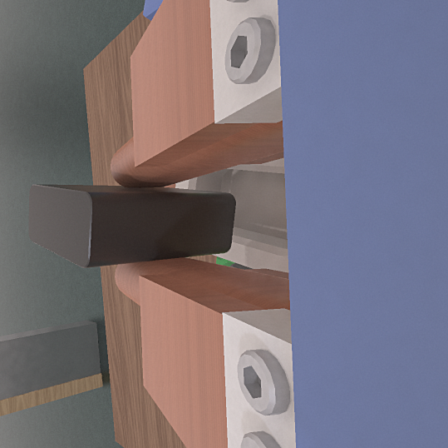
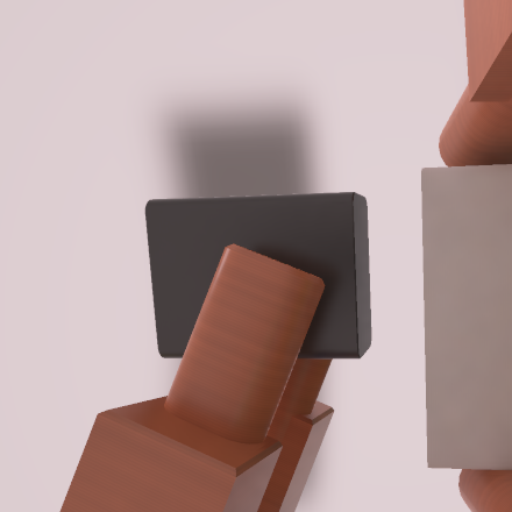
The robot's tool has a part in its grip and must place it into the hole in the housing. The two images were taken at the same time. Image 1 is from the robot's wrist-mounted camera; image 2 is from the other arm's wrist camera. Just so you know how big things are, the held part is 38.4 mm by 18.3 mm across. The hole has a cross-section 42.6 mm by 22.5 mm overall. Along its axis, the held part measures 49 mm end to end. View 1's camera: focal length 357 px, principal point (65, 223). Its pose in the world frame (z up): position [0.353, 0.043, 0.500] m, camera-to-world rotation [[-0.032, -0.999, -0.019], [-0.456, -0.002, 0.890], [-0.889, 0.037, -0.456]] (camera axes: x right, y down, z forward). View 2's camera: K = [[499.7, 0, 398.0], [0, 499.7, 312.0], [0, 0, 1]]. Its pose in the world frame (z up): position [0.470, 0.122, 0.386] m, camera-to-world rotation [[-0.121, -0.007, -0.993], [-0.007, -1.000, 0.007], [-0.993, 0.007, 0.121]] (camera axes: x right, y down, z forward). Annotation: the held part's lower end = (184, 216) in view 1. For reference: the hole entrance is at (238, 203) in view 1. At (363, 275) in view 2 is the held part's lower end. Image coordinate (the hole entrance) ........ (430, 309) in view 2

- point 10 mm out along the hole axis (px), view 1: (218, 204)
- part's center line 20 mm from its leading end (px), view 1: (137, 217)
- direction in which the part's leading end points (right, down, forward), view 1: [0.89, -0.03, 0.46]
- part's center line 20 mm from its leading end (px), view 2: (283, 276)
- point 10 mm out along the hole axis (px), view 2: (387, 309)
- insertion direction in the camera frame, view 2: [0.99, -0.01, -0.12]
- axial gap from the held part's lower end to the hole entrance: 16 mm
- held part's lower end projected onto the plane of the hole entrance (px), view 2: (430, 274)
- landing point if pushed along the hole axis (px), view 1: (218, 215)
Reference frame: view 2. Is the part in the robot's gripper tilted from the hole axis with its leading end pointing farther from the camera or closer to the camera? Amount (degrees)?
0 deg
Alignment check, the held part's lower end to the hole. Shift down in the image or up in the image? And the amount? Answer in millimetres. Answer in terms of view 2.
8 mm down
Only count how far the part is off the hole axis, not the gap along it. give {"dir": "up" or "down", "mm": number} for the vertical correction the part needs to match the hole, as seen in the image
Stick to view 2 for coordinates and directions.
{"dir": "down", "mm": 8}
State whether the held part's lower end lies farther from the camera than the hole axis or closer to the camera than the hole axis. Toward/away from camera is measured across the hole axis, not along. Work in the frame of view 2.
farther
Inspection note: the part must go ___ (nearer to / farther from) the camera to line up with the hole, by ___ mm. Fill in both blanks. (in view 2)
Nearer to, 4 mm
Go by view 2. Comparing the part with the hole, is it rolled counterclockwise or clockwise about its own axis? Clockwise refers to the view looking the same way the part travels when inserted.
counterclockwise
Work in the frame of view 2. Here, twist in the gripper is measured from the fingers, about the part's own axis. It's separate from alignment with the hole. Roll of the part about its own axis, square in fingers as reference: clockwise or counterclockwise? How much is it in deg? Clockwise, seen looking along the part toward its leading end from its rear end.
10 deg clockwise
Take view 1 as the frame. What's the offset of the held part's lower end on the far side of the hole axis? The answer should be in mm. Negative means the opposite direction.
8
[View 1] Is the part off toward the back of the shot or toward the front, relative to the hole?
Toward the back
